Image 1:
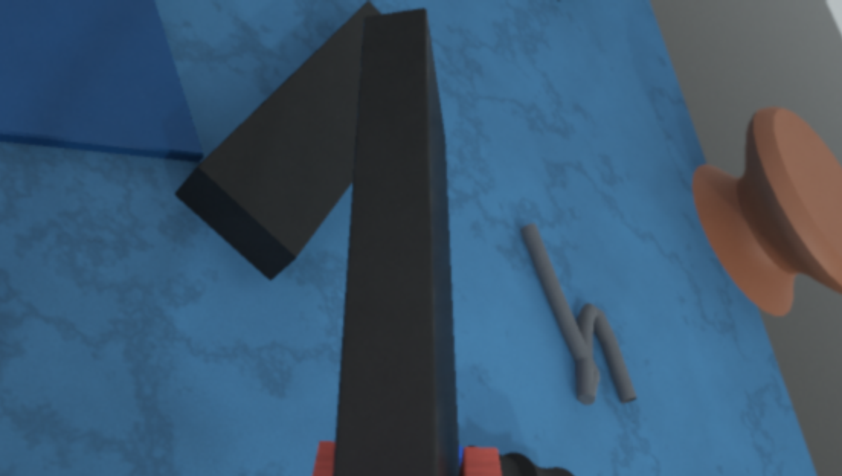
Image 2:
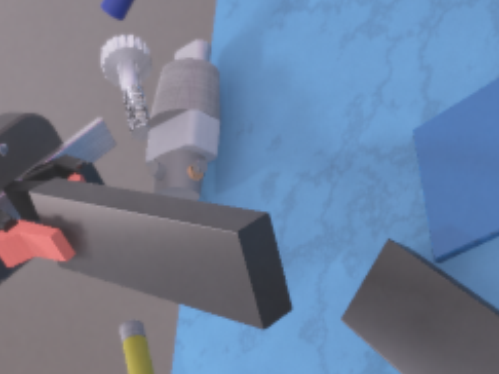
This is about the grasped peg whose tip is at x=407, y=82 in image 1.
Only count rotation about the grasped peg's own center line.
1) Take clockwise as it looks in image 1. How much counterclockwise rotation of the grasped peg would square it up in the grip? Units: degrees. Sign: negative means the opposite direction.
-11
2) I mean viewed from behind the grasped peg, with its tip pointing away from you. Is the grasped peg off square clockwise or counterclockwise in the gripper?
Counterclockwise
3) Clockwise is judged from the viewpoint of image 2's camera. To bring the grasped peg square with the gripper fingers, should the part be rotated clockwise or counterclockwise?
Counterclockwise
